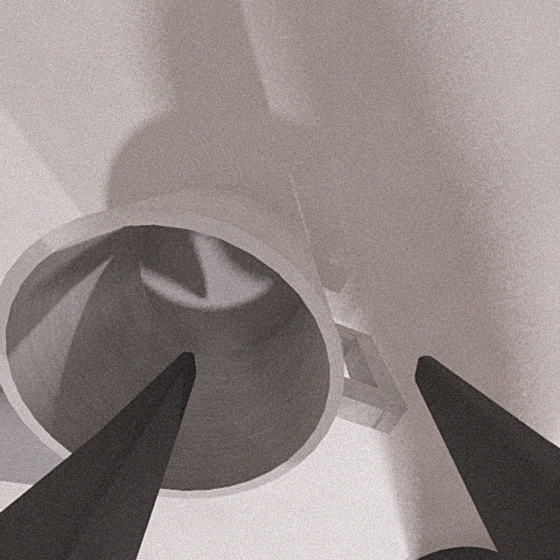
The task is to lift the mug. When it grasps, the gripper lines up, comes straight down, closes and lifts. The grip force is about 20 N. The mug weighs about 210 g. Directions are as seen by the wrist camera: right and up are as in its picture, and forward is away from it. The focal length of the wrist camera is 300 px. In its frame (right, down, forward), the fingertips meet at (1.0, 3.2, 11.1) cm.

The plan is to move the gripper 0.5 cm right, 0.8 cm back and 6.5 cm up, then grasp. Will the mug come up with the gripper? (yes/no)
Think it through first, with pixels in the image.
Open fingertips: (203, 181) and (441, 185)
Their height above the table: 2.9 cm
Way in: a finger hits the mug at (129, 208).
Answer: no

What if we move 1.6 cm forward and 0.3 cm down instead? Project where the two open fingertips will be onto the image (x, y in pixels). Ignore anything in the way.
(206, 360) and (398, 363)
